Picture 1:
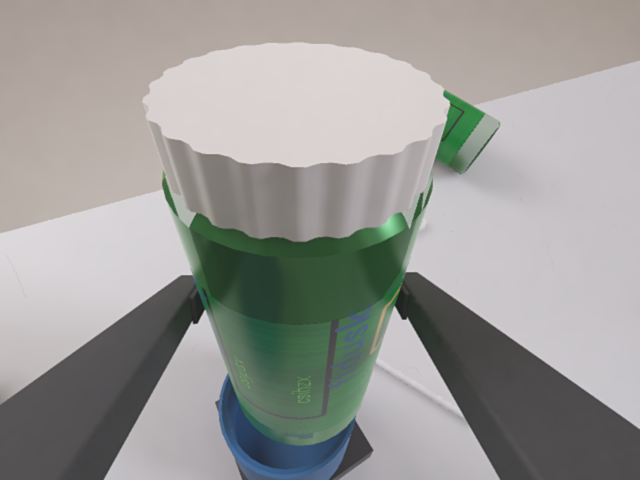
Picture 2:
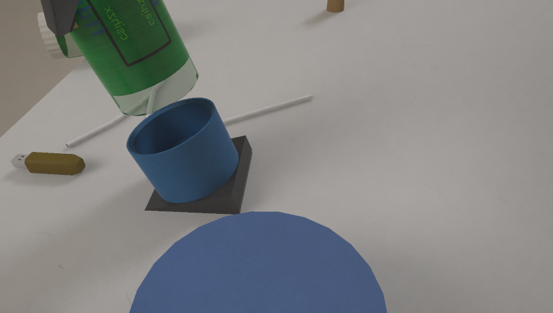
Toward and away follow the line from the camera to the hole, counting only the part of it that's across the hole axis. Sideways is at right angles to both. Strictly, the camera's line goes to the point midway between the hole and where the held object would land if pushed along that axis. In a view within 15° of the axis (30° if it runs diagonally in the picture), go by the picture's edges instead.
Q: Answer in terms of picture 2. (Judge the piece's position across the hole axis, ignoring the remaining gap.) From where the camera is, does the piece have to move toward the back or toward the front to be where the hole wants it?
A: front
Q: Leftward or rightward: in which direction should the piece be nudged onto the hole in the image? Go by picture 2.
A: Leftward
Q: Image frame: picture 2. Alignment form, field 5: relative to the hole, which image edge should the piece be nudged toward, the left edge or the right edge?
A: Left edge
